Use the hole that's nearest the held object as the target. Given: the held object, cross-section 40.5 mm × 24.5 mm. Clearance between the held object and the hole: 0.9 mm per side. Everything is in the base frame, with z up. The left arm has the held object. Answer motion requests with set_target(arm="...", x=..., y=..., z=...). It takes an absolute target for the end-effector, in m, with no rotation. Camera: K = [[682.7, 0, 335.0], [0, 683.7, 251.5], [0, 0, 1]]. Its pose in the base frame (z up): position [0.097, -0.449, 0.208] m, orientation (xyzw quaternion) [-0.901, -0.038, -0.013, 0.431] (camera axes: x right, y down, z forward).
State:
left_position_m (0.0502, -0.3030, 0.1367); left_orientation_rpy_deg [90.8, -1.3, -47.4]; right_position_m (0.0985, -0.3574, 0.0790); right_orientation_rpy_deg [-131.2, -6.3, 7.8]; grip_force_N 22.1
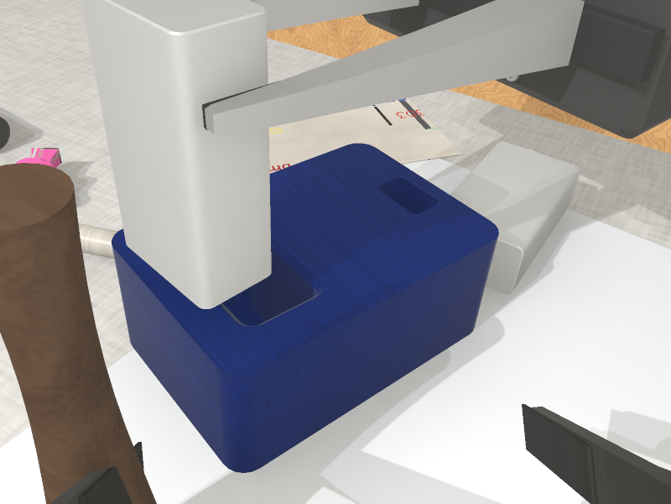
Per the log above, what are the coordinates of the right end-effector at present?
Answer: (0.0985, -0.3574, 0.0790)
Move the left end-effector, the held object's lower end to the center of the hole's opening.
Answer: set_target(arm="left", x=0.0623, y=-0.2932, z=0.1260)
